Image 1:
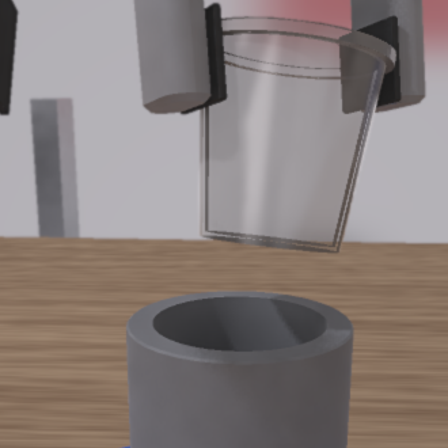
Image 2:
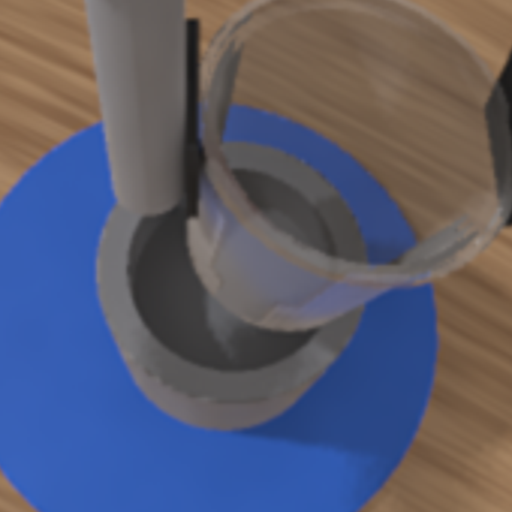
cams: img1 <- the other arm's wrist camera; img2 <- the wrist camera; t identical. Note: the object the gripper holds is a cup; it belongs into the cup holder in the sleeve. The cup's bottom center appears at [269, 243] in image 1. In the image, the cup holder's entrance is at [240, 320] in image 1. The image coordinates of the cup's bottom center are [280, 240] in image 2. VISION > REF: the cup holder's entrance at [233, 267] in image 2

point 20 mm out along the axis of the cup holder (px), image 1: [241, 215]
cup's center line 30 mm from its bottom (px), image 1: [289, 79]
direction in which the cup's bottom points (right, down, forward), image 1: [-0.12, 0.99, 0.12]
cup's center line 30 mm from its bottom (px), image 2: [349, 144]
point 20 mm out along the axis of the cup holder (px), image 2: [239, 229]
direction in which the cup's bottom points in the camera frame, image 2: [-0.17, 0.15, 0.97]
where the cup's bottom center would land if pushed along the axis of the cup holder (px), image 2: [272, 266]
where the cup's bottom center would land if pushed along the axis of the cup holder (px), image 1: [267, 316]
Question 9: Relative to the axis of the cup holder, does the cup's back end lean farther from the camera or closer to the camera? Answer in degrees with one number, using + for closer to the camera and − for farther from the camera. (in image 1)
-9
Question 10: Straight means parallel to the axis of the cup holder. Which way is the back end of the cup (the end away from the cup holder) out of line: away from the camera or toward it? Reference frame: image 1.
Away from the camera
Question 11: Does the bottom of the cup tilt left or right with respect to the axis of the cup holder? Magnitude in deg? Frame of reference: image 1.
left, 6°
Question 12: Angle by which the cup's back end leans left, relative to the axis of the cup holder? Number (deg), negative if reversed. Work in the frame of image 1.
-6
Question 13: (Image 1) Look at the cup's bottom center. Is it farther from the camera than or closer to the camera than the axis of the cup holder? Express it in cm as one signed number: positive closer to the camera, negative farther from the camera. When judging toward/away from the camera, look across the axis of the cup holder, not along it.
-0.31
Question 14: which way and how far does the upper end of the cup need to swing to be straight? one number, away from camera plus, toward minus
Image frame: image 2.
-8°
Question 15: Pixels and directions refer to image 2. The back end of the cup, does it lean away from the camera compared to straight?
Yes
